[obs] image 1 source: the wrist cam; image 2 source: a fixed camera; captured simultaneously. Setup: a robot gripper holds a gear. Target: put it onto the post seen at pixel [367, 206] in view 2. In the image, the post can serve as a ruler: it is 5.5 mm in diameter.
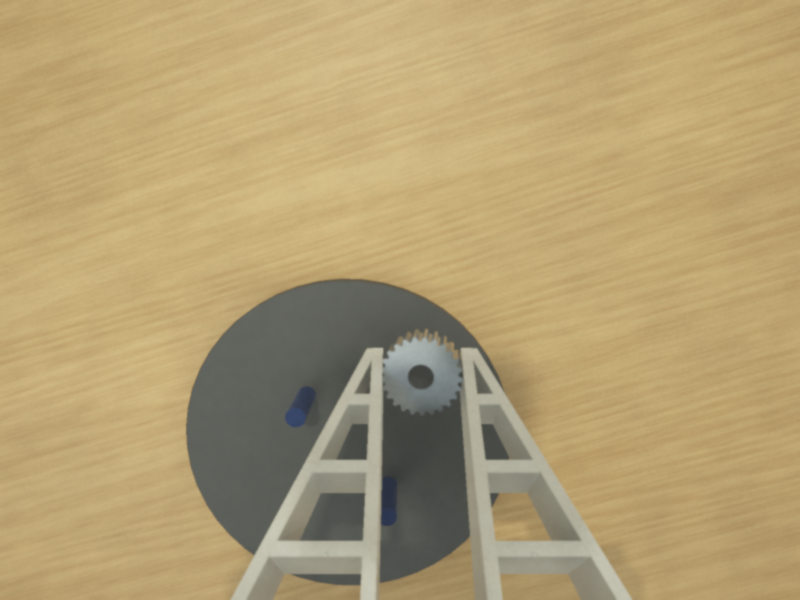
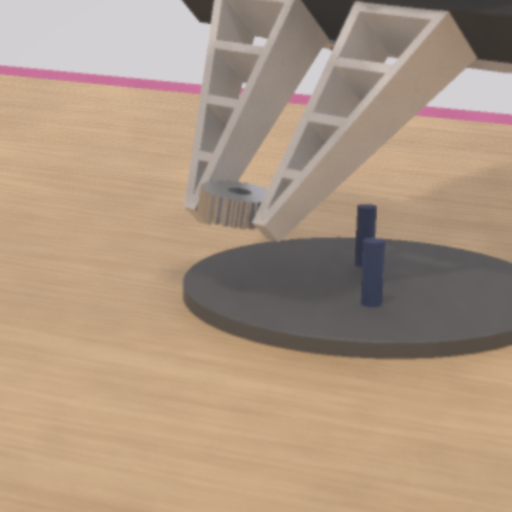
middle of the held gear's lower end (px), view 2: (235, 217)

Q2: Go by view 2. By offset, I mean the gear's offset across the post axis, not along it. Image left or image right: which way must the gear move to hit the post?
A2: Image right

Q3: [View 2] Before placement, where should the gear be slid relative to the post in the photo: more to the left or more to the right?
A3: It should be slid more to the right.

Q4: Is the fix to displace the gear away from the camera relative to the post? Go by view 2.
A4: Yes
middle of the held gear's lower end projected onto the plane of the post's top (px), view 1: (422, 364)
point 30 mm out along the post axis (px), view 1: (383, 599)
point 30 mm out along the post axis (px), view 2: (372, 97)
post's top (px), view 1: (386, 517)
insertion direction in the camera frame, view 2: [-0.03, 0.95, 0.31]

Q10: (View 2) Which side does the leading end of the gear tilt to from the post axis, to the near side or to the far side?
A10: far side

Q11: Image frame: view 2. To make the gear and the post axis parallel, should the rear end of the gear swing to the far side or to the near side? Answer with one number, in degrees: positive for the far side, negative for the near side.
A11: +2

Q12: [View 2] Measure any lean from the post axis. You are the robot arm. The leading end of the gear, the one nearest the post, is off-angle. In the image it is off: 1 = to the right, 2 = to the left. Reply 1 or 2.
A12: 2

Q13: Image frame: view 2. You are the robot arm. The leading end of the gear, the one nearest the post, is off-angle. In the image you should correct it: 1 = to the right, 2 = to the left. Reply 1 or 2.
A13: 1
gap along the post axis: 2.3 mm
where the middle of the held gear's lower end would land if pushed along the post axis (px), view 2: (235, 226)
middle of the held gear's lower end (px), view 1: (422, 366)
